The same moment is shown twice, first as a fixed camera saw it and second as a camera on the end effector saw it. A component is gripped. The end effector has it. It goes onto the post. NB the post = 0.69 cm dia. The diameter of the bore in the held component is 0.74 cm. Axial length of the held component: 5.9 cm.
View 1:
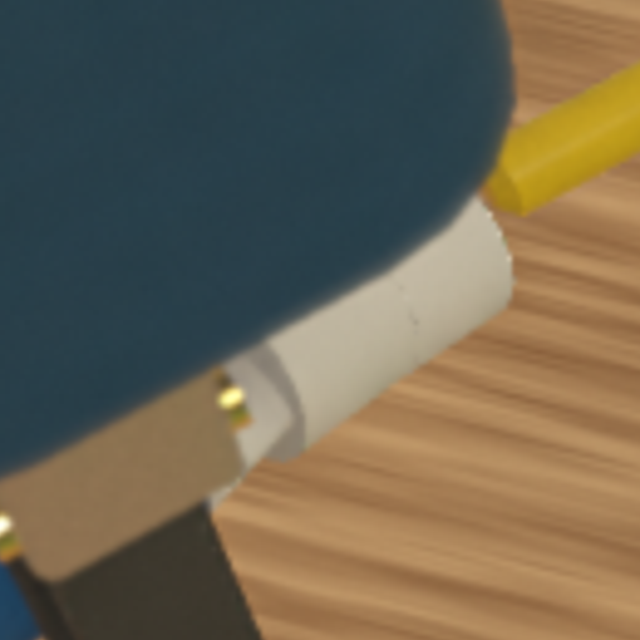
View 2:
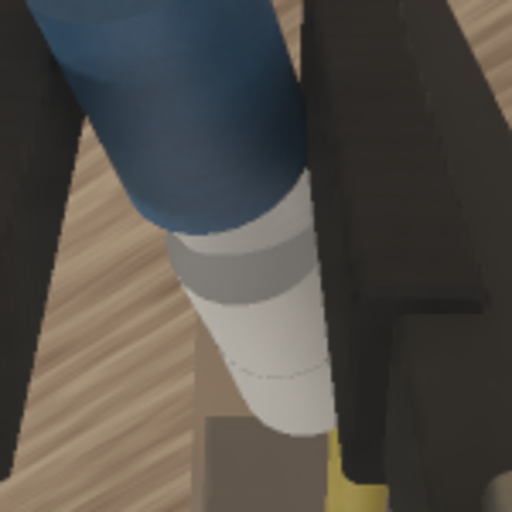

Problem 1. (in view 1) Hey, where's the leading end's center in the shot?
(452, 235)
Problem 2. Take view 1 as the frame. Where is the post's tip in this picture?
(487, 189)
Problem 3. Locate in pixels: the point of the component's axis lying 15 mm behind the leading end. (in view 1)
(320, 323)
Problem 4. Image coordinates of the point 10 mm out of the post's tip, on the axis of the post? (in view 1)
(386, 244)
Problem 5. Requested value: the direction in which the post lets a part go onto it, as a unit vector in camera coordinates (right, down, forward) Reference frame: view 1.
[0.83, -0.51, 0.24]
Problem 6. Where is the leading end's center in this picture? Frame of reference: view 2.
(308, 361)
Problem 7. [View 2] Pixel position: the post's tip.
(364, 361)
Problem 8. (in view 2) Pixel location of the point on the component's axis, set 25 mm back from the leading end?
(246, 216)
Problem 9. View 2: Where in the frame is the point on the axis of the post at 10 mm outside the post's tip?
(369, 289)
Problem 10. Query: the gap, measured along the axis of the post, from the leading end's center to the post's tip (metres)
0.006 m
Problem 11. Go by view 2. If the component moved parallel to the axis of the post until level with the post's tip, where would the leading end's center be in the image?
(306, 406)
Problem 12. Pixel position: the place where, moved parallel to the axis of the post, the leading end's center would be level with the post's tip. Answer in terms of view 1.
(516, 200)
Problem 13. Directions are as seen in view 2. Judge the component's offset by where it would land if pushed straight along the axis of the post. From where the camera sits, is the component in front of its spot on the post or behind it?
in front
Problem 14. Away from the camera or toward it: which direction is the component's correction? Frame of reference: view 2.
Away from the camera.
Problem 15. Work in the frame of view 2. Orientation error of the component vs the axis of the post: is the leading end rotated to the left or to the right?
right
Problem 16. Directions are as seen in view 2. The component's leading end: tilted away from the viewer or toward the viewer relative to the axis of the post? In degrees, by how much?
away, 16°
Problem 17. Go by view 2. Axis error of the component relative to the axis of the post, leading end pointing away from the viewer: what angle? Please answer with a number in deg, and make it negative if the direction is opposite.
16
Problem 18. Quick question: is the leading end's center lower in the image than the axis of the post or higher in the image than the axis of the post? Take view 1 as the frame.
lower
